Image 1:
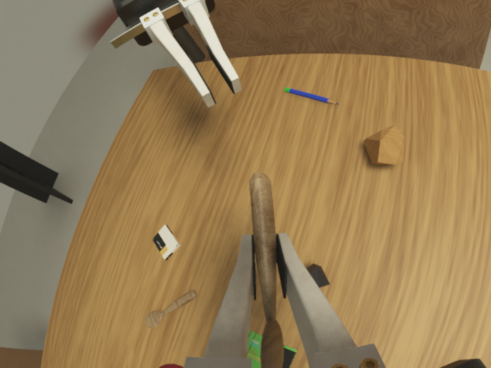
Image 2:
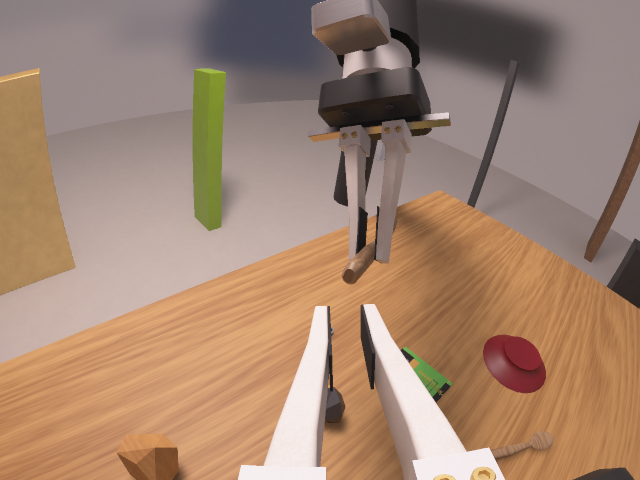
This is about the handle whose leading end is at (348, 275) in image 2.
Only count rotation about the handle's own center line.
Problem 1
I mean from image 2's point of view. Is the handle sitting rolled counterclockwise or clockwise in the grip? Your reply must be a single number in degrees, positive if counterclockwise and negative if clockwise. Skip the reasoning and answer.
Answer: -29
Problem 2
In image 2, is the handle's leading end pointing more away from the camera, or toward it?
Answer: toward
